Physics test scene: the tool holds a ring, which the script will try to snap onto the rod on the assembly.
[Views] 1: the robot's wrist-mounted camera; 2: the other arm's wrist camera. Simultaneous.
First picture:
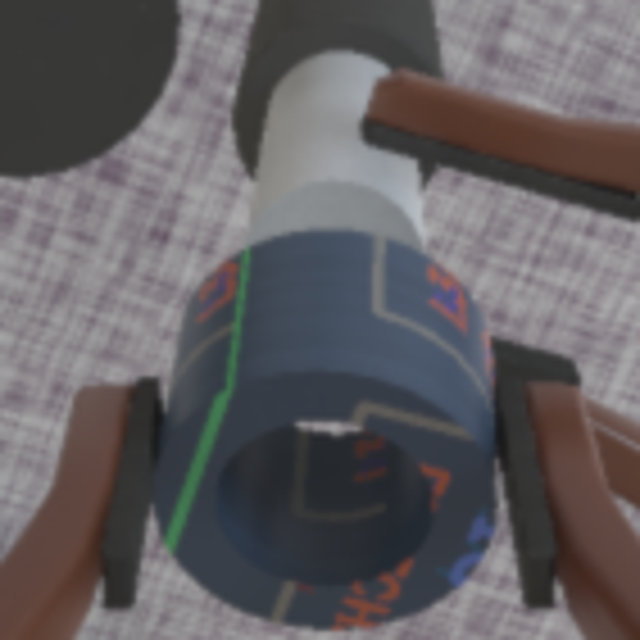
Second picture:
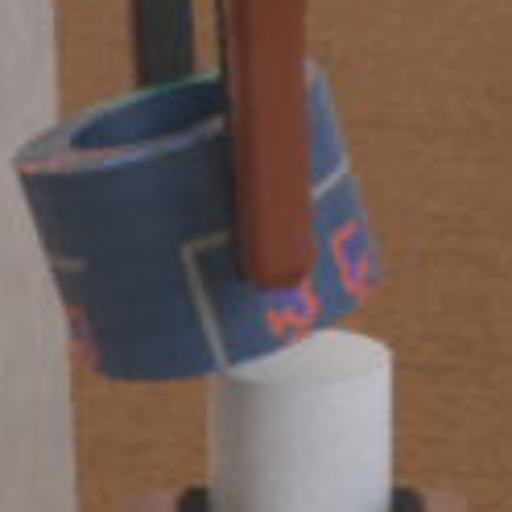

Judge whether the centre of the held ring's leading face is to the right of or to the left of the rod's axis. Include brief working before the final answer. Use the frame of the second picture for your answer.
Leading end at (230, 312), rod at (299, 355)
Gap along the axis ≈ 4.6 mm
Pushed straight on, it lands at (231, 361)
Its miss has a component of 68.3 px to the left
Scale that way ≈ 11.3 px/mm
Offset = 68.3 / 11.3 = 6.0 mm
=> left

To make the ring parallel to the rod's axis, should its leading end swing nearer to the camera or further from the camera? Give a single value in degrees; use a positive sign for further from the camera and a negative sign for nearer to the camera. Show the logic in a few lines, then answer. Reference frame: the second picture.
If it were straight, the ring would be seen about 74° from end-on
It's seen about 71° from end-on
Its tail end leans 74 - 71 = 3° nearer to the camera, so its leading end points further from the camera
=> -3

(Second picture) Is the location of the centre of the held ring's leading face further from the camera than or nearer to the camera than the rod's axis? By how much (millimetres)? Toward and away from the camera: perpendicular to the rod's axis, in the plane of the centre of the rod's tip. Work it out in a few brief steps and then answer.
The second picture: leading end at (230, 312), rod at (299, 355)
The first picture: leading end at (333, 355), rod at (333, 268)
Let g be the gap along the axis, d the offset away from the second picture's camera, and s the offset to the right in the second picture
s ≈ -6.0 mm
In the second picture it looks 3.7 mm out along the axis: 0.95 g + 0.31 d + 0.01 s = 3.7
In the first picture it looks 0.3 mm across the axis (right is positive): -0.97 d + 0.24 s = 0.3
Solving: g = 4.5 mm, d = -1.8 mm
=> 1.8 mm nearer

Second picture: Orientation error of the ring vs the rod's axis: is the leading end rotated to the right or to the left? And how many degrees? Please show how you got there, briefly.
Leading end at (230, 312)
10 mm back along its center line: (196, 207)
If it were straight, that would be at (229, 200)
The difference has a component of 32.8 px to the left
At about 11.6 px/mm, that's 32.8 / 11.6 = 2.8 mm
Its tail end leans asin(2.8 / 10) = 16° that way, so its leading end points to the right
=> 16° right
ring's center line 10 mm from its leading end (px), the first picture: (328, 432)
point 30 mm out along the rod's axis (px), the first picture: (327, 406)
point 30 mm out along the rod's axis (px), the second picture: (299, 19)
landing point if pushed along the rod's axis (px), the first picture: (334, 336)

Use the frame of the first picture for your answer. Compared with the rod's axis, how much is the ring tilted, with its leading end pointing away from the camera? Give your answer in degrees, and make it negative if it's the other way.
-17

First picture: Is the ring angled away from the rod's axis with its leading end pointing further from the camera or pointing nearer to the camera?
nearer
